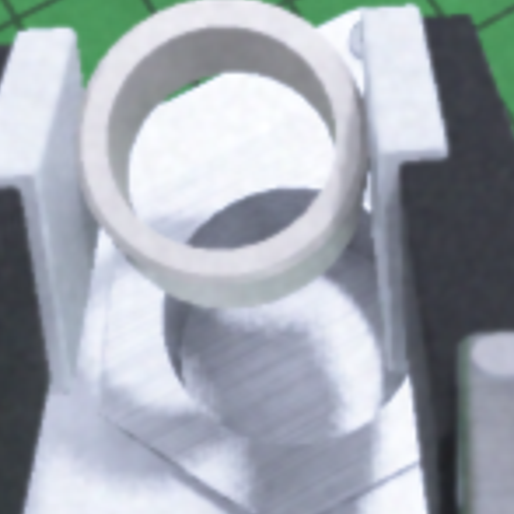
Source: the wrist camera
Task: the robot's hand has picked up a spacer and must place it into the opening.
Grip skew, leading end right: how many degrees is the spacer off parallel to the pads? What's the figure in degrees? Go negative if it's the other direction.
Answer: 0
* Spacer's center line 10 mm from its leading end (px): (226, 152)
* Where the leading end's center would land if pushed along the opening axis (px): (255, 272)
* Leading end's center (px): (232, 173)
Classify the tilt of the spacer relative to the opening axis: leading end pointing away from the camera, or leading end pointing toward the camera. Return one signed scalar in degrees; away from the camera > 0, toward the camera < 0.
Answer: +7
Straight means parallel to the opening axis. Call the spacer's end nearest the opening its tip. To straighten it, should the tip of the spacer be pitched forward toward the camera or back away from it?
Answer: The tip should be pitched forward toward the camera.
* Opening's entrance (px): (292, 311)
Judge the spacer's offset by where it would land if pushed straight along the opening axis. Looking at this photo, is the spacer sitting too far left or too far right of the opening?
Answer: It's sitting too far left.
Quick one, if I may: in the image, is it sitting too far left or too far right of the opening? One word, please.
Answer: left
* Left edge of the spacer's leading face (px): (100, 200)
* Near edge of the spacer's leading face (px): (258, 306)
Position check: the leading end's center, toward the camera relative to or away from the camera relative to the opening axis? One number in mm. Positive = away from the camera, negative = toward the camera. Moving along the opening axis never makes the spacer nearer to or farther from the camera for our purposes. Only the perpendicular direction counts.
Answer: +6.0
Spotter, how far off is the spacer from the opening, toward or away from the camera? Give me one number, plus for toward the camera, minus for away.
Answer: -6.0 mm
